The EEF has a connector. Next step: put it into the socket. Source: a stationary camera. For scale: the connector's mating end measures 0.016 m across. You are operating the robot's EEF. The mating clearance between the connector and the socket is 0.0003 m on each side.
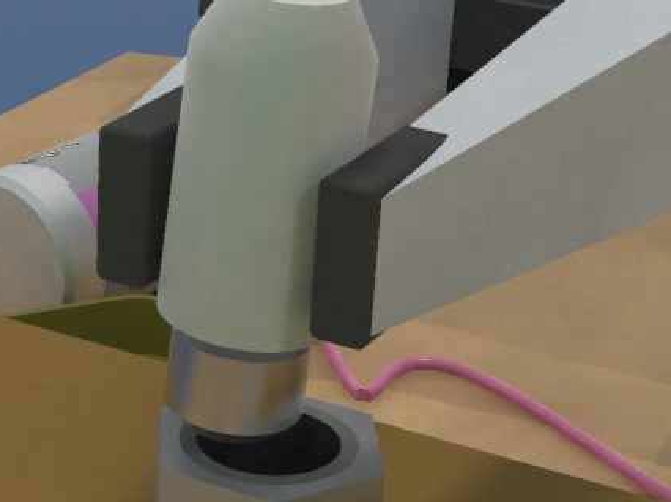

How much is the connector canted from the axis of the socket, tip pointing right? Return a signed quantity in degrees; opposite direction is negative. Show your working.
Tip at (229, 420)
50 mm back along its center line: (289, 6)
If it were straight, that would be at (250, 2)
The difference has a component of 39.3 px right
At about 9.49 px/mm, that's 39.3 / 9.49 = 4.1 mm
Its back end leans asin(4.1 / 50) = 5° that way, so its tip points left
Answer: -5
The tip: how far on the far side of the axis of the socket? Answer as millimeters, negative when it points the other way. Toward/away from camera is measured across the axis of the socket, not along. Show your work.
Tip at (229, 420), socket at (268, 440)
Gap along the axis ≈ 1.8 mm
Pushed straight in, it lands at (229, 433)
Its miss has a component of 4.5 px away from the camera
Scale that way ≈ 4.08 px/mm
Offset = 4.5 / 4.08 = 1.1 mm
Answer: 1.1
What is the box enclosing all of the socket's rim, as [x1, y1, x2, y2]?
[196, 407, 341, 476]
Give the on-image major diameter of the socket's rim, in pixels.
145 px
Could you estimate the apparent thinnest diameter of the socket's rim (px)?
68 px
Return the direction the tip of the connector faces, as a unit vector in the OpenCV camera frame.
[-0.09, 0.90, 0.42]
